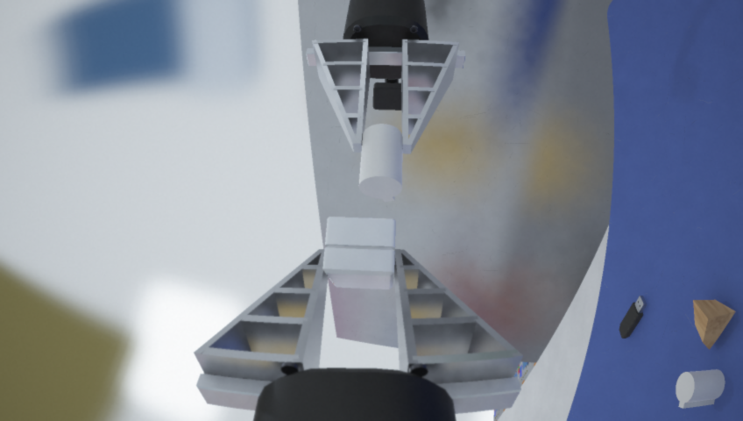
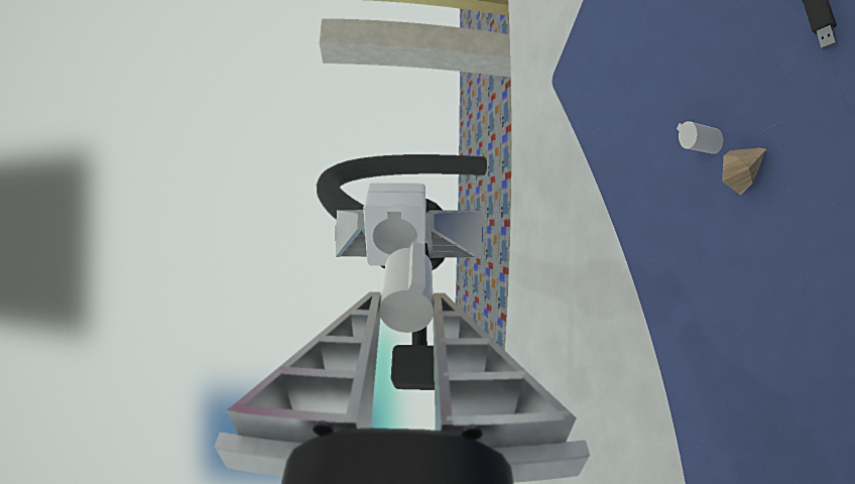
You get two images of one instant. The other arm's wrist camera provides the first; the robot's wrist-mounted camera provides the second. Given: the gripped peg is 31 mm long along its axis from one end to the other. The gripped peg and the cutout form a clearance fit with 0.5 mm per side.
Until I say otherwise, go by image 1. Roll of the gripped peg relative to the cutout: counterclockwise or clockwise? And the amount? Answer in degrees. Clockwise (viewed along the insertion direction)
Clockwise, 19°
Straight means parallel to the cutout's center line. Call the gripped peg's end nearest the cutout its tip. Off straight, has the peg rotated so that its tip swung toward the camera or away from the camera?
Toward the camera
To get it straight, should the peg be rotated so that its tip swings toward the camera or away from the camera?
Away from the camera
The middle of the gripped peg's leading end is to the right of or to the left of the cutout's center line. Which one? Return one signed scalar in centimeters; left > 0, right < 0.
-0.7
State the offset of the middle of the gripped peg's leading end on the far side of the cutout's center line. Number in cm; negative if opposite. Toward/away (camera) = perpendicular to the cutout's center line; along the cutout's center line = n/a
-0.3
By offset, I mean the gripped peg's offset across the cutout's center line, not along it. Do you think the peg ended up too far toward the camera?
Yes
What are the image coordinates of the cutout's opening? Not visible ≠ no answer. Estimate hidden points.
(363, 231)
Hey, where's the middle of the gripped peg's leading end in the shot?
(380, 187)
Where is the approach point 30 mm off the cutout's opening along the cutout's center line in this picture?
(367, 173)
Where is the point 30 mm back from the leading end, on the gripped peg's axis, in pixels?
(382, 138)
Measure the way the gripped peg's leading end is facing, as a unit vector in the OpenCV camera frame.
[-0.05, 0.89, -0.46]
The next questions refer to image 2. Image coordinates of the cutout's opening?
(395, 237)
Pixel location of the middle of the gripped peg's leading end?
(408, 268)
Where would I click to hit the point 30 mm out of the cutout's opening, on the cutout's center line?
(391, 276)
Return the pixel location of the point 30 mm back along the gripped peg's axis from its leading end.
(406, 310)
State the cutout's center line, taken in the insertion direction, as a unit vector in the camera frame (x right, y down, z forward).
[-0.01, -0.57, 0.82]
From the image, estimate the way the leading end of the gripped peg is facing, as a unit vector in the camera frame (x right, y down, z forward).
[-0.01, -0.48, 0.87]
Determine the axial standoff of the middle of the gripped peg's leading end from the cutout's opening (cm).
2.1 cm
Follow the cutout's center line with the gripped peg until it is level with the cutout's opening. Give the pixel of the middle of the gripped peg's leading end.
(409, 241)
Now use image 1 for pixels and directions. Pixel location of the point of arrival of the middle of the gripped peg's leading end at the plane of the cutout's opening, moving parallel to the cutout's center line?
(378, 230)
